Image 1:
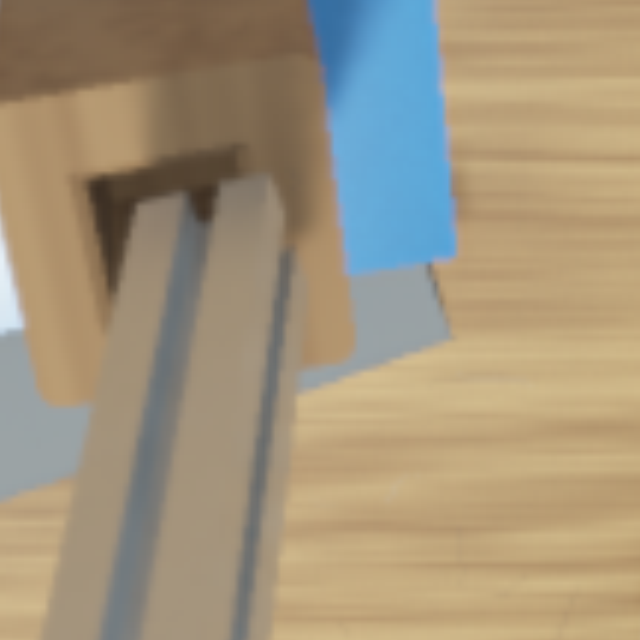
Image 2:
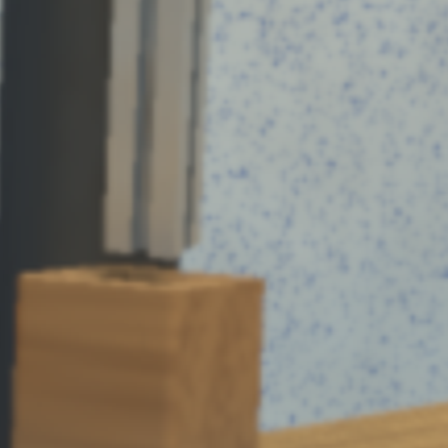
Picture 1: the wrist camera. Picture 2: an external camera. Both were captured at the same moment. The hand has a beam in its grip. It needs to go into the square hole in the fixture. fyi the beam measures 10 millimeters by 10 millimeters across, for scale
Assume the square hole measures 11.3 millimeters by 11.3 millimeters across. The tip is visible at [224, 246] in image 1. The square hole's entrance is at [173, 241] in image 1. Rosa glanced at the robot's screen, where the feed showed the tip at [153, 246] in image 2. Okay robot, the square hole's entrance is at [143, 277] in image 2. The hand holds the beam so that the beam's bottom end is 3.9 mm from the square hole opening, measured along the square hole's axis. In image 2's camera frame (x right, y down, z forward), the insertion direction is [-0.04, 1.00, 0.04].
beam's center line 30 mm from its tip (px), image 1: [178, 522]
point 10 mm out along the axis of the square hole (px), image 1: [176, 307]
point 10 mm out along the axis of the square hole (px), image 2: [146, 203]
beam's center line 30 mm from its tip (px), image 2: [161, 29]
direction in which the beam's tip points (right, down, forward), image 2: [-0.05, 0.97, 0.22]
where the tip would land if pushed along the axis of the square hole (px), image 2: [152, 274]
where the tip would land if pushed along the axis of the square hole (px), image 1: [222, 221]
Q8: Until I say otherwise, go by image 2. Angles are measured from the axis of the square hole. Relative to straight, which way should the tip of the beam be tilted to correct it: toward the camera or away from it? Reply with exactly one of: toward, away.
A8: toward
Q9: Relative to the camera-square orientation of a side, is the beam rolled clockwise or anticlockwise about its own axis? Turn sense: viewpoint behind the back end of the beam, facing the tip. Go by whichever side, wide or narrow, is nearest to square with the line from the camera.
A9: clockwise
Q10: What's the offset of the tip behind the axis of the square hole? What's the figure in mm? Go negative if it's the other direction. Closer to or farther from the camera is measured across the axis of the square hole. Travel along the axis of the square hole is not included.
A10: +4
